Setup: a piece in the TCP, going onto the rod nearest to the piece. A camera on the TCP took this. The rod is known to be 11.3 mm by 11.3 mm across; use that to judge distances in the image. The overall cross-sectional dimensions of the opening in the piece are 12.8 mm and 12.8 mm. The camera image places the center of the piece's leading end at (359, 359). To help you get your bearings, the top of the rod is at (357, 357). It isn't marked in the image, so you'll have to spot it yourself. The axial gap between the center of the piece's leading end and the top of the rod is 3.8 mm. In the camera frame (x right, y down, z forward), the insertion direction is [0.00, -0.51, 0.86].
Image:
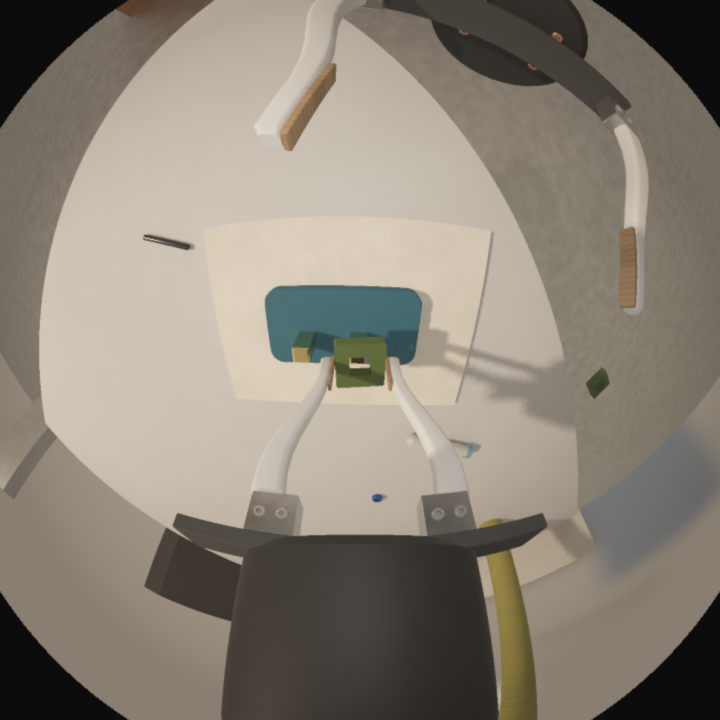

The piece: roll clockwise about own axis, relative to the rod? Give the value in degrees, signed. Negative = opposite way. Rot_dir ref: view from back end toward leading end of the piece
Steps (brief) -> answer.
Across its leading end, its midline runs from (335, 360) to (383, 358)
Matched to the rod, that would run from (335, 359) to (383, 358)
So it's rolled about 2° anticlockwise
=> -2
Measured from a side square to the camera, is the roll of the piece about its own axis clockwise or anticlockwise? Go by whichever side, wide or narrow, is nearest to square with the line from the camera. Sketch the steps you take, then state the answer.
Across its leading end, its midline runs from (335, 360) to (383, 358)
Square to the camera, that would run from (335, 363) to (383, 355)
So it's rolled about 8° clockwise
=> Clockwise
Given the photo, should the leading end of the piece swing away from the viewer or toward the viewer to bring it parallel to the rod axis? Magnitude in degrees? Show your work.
Leading end at (359, 359)
10 mm back along its center line: (360, 367)
If it were straight, that would be at (359, 367)
The difference has a component of 0.0 px away from the viewer
At about 1.43 px/mm, that's 0.0 / 1.43 = 0.0 mm
Its back end leans asin(0.0 / 10) = 0° that way
=> 0 degrees
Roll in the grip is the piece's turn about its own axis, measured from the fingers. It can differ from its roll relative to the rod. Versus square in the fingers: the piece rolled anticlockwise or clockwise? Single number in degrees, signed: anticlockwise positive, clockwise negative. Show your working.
Across its leading end, its midline runs from (335, 360) to (383, 358)
Square in the fingers, that would run from (335, 360) to (383, 358)
So it's rolled about 0°
=> 0
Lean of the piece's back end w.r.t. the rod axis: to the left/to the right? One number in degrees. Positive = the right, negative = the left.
5
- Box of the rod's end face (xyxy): [350, 351, 364, 363]
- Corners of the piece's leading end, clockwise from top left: (333, 338), (384, 336), (382, 377), (336, 380)
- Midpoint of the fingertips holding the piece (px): (360, 360)
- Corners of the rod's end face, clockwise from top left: (350, 351), (364, 352), (364, 363), (350, 363)
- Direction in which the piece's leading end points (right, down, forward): [-0.09, -0.52, 0.85]
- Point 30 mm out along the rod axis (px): (357, 386)
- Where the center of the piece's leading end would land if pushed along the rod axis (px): (359, 356)
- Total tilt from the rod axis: 5 degrees
